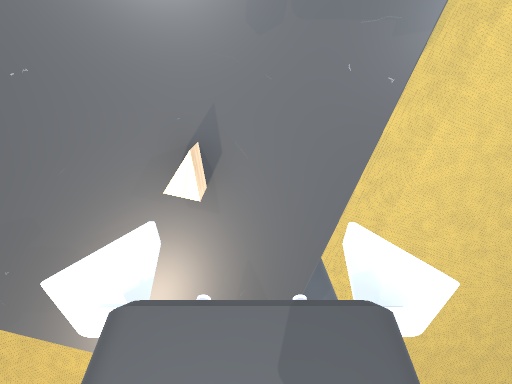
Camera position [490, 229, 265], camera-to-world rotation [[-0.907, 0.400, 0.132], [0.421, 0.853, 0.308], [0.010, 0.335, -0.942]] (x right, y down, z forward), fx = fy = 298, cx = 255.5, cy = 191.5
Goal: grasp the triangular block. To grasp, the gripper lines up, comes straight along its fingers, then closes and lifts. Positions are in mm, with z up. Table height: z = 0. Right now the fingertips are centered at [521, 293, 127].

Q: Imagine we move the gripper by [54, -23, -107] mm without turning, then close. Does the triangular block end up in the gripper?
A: Yes

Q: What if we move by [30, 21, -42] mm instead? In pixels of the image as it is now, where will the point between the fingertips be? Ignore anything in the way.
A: [225, 245]

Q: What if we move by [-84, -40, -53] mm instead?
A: [349, 86]
